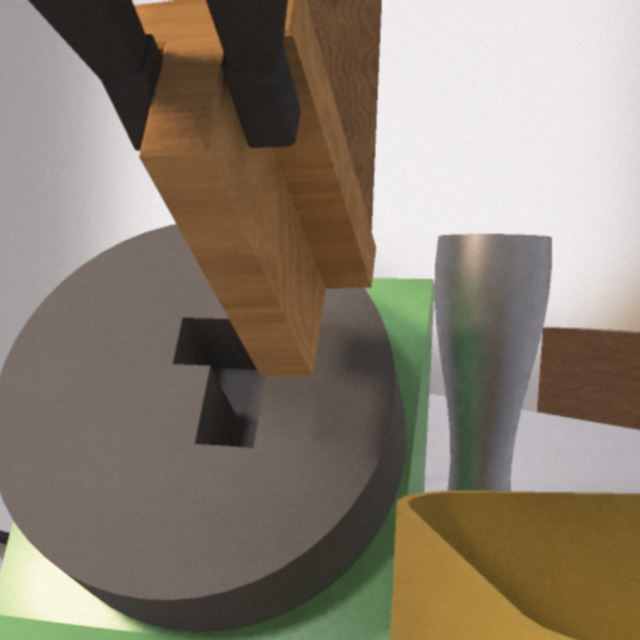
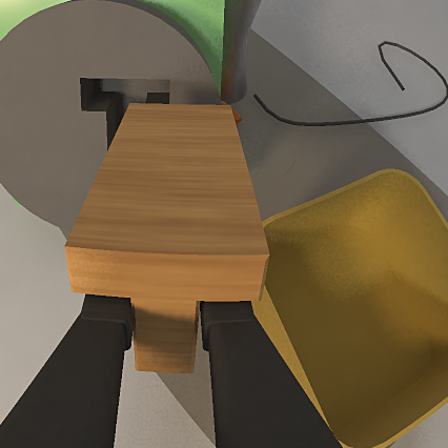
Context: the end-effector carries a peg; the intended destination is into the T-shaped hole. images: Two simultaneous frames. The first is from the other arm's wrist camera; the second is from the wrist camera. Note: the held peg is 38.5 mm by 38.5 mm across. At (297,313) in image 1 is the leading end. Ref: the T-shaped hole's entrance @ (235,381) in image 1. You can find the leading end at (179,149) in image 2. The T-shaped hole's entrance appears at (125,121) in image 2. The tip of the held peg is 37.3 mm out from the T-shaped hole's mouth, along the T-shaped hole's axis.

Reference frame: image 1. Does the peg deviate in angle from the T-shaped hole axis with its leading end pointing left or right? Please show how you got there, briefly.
Leading end at (297,313)
50 mm back along its center line: (246,198)
If it were straight, that would be at (257,198)
The difference has a component of 9.4 px left
At about 4.5 px/mm, that's 9.4 / 4.5 = 2.1 mm
Its tail end leans asin(2.1 / 50) = 2° that way, so its leading end points right
Answer: right
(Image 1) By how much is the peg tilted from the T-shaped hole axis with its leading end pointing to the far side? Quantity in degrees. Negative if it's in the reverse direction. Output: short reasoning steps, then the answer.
Leading end at (297,313)
50 mm back along its center line: (246,198)
If it were straight, that would be at (257,198)
The difference has a component of 4.4 px to the far side
At about 3.55 px/mm, that's 4.4 / 3.55 = 1.2 mm
Its tail end leans asin(1.2 / 50) = 1° that way, so its leading end points to the near side
Answer: -1
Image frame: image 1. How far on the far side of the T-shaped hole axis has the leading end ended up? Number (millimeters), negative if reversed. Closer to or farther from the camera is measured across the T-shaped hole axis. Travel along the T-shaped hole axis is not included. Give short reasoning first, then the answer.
Image 1: leading end at (297,313), T-shaped hole at (235,381)
Image 2: leading end at (179,149), T-shaped hole at (125,121)
Let g be the gap along the axis, d the offset away from image 1's camera, and s the offset to the right in image 1
s ≈ 23.5 mm
In image 1 it looks 8.6 mm out along the axis: 0.51 g + 0.86 d - 0.06 s = 8.6
In image 2 it looks 4.6 mm out along the axis: 0.37 g - 0.65 d - 0.67 s = 4.6
Solving: g = 36.9 mm, d = -10.3 mm
Answer: -10.3
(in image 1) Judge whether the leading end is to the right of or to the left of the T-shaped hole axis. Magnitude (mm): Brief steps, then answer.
Leading end at (297,313), T-shaped hole at (235,381)
Gap along the axis ≈ 37.3 mm
Pushed straight in, it lands at (319,377)
Its miss has a component of 78.8 px right
Scale that way ≈ 3.35 px/mm
Offset = 78.8 / 3.35 = 23.5 mm
Answer: right, 23.5 mm
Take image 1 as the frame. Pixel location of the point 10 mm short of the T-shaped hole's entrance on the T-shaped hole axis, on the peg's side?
(228,365)
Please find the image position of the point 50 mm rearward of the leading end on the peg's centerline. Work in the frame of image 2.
(173,220)
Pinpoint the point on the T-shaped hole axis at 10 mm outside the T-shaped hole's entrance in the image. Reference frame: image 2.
(122,128)
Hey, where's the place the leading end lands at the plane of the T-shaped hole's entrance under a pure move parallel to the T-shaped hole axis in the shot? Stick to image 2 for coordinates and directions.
(177,117)
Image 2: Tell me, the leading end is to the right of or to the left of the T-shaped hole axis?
right
